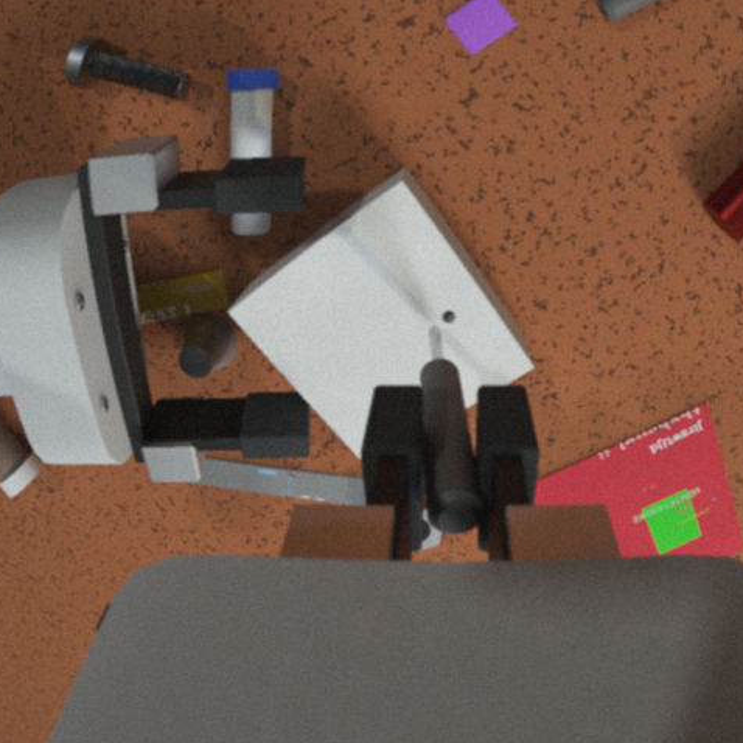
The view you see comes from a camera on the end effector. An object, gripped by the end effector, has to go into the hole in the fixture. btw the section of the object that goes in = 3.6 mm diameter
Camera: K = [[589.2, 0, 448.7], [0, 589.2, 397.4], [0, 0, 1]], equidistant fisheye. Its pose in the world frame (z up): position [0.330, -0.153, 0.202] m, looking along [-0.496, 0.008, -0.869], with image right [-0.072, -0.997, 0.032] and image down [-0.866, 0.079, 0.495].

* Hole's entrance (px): (448, 316)
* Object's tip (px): (433, 325)
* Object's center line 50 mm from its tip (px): (442, 402)
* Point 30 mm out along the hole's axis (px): (452, 358)
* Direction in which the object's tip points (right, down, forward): [-0.06, -0.47, 0.88]
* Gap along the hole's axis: 1 mm
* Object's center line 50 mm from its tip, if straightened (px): (435, 406)
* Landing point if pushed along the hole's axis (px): (433, 324)
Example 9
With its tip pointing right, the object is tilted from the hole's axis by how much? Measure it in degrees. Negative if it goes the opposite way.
-1.9
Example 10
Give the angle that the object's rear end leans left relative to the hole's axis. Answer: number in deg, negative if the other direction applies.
-1.9
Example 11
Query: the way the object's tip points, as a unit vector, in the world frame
[-0.02, 0.03, -1.00]
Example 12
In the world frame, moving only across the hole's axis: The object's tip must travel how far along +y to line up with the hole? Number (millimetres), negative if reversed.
-5
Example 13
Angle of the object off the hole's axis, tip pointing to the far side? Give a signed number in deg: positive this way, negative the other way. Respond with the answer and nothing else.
1.2
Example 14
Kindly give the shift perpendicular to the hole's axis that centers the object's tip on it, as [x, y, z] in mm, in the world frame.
[2.2, -4.9, 0.0]
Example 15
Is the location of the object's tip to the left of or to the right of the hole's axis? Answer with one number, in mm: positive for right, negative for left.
-5
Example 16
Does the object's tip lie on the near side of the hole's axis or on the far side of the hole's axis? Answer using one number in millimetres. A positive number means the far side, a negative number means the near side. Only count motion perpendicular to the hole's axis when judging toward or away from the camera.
2
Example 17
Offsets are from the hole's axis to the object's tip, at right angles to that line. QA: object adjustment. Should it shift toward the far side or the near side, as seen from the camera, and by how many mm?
Near side, 2 mm
